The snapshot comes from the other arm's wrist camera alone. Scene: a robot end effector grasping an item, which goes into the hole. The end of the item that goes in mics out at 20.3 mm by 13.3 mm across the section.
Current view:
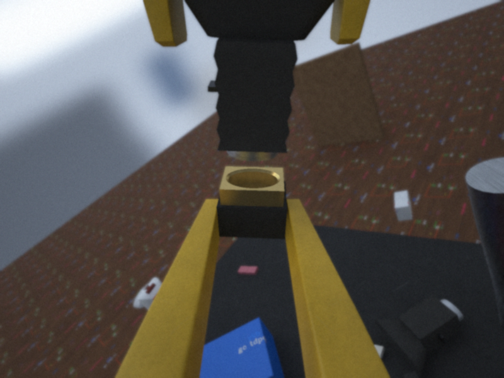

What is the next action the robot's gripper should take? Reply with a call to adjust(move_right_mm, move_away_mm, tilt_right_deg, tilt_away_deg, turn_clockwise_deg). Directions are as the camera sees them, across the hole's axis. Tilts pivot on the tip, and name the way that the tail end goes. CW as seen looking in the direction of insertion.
adjust(0.2, 0.1, -2, 1, 2)
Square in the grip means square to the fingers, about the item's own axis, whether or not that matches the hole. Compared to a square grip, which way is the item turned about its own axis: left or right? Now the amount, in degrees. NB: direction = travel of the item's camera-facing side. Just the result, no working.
2 degrees right
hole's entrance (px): (253, 177)
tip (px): (252, 153)
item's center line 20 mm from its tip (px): (254, 103)
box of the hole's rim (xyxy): [228, 169, 277, 186]
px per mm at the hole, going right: 2.4
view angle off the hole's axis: 59 degrees
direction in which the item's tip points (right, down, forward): [-0.03, 0.81, 0.58]
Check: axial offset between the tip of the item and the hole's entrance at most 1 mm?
no
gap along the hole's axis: 11 mm
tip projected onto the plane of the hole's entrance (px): (252, 178)
